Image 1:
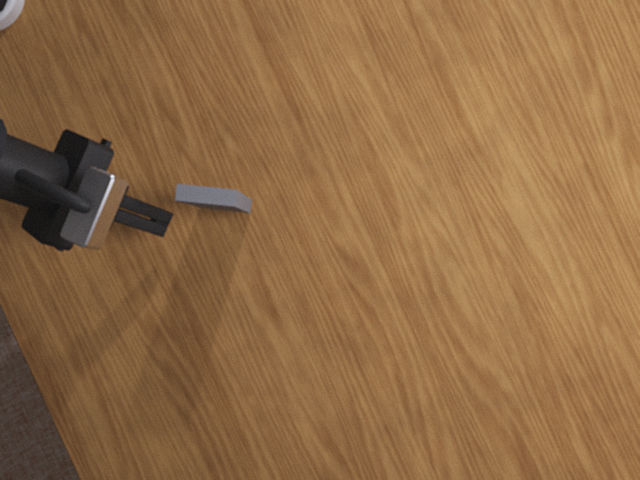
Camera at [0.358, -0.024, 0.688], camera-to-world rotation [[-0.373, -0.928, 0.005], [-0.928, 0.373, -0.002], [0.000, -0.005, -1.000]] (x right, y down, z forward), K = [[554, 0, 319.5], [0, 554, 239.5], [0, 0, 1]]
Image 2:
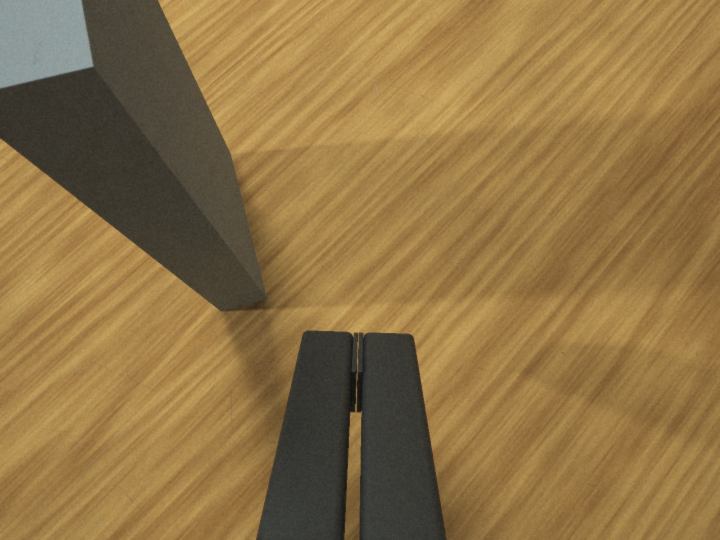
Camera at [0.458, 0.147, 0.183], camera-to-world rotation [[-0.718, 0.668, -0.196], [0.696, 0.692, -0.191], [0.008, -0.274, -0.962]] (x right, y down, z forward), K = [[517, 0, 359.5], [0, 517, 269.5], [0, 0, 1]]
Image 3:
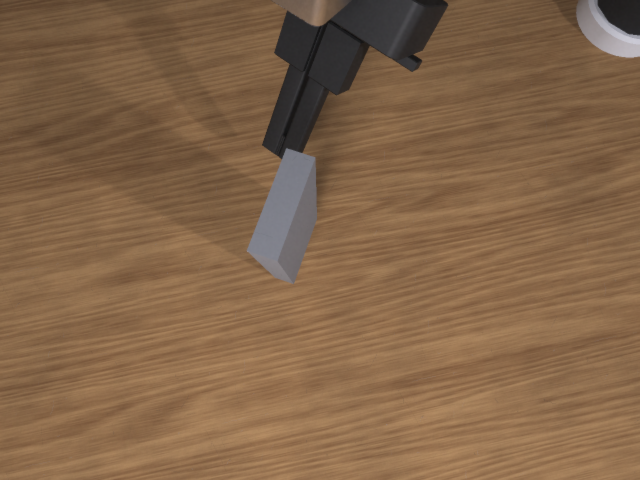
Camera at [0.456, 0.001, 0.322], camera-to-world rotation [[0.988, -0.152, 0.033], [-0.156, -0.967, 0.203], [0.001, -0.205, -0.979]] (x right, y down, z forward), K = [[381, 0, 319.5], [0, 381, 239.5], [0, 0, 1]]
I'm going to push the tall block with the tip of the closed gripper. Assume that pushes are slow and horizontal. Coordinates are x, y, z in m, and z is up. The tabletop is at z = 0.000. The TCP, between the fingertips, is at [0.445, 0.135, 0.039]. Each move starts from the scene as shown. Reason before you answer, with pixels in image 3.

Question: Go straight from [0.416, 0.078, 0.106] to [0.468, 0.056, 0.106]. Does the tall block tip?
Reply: Center of mass: [290, 230]
Path: [232, 199] to [325, 223]
The push is 0.106 m up, and the edge of the base is 0.008 m past the center of mass.
Tipping takes table friction over about 0.1, and most tables have more.
Answer: Yes.

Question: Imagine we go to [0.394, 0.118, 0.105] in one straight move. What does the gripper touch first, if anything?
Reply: Path of the gripper's tip: [280, 153] to [190, 144]
Height above the table: 0.039 m to 0.105 m
Nothing is in the way.
Answer: Nothing

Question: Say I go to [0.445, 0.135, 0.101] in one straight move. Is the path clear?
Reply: Path of the gripper's tip: [280, 153] to [270, 111]
Height above the table: 0.039 m to 0.101 m
Nothing is in the way.
Answer: Yes.

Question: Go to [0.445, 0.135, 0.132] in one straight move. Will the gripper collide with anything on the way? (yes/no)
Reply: Path of the gripper's tip: [280, 153] to [263, 82]
Height above the table: 0.039 m to 0.132 m
Nothing is in the way.
Answer: no
